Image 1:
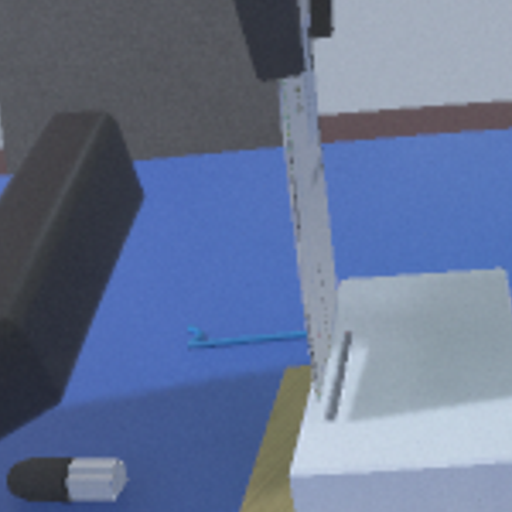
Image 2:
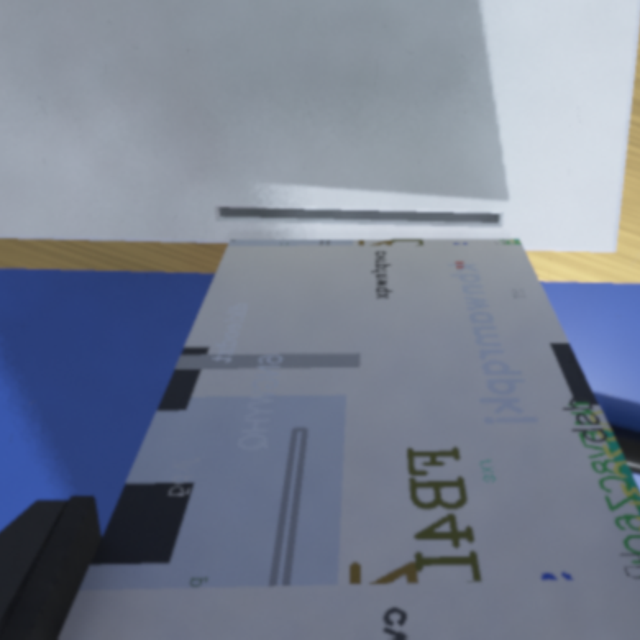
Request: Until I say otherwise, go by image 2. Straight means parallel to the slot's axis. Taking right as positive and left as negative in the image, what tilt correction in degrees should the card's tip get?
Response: 3.5°

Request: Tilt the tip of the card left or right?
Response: Right

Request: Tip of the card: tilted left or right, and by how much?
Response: Left by 3.5°

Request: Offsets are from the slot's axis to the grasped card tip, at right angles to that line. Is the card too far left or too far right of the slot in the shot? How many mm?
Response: Right, 4 mm

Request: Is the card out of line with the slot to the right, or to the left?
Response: right

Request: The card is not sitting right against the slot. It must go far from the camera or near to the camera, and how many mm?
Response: Near to the camera, by 1 mm.

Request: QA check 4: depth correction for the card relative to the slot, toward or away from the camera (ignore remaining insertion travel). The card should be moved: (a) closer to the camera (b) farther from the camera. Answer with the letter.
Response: a

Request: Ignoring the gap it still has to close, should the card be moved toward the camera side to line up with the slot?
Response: Yes
